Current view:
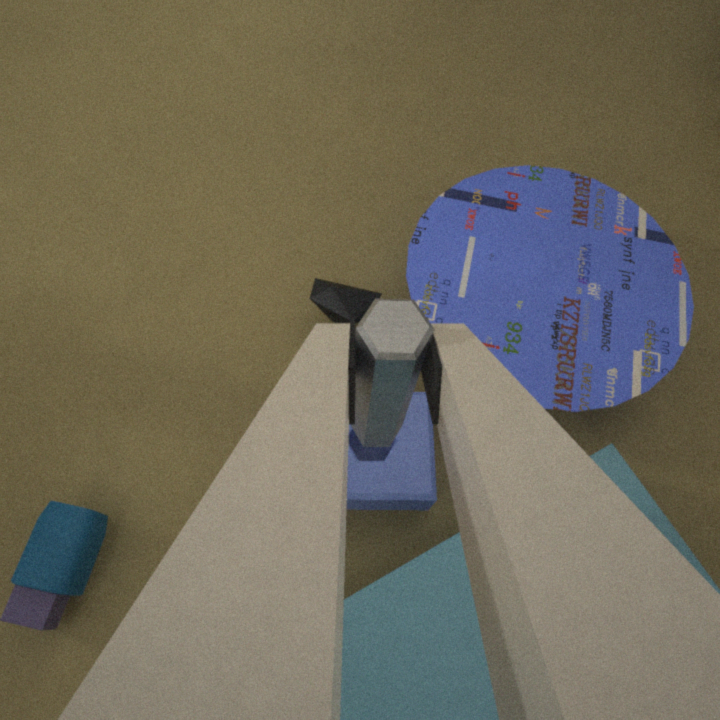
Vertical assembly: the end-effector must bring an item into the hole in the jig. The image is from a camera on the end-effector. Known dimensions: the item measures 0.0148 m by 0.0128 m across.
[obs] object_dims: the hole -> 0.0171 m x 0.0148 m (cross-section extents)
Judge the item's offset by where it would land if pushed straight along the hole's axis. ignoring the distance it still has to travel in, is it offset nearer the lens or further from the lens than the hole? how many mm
nearer the lens, 4.4 mm
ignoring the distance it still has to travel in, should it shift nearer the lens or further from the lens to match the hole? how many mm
further from the lens, 4.4 mm
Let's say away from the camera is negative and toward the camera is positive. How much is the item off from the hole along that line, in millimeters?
+4.4 mm
